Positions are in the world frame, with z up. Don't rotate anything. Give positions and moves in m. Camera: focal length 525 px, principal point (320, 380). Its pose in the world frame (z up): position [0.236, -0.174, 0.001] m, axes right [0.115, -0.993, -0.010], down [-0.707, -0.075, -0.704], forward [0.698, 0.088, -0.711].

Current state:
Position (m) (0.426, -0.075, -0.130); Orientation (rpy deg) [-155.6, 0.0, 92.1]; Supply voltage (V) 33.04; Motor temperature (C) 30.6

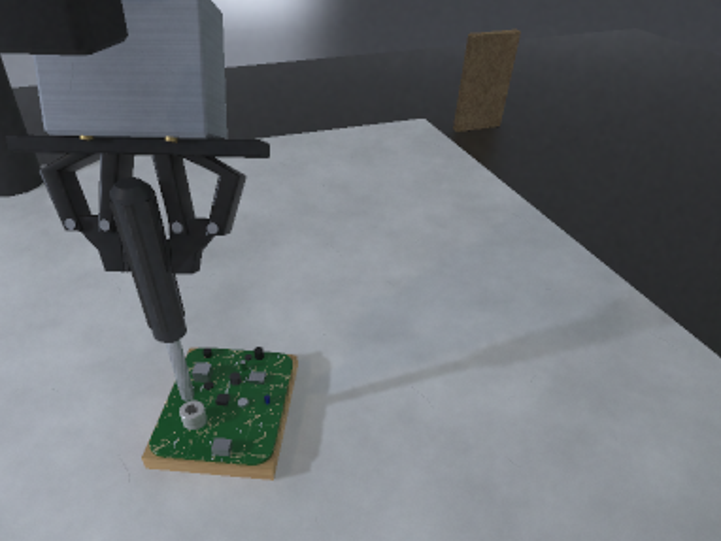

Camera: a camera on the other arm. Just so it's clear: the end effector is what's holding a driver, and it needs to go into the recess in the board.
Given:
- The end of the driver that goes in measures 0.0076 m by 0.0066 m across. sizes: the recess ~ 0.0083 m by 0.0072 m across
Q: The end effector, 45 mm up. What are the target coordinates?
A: (0.426, -0.075, -0.085)
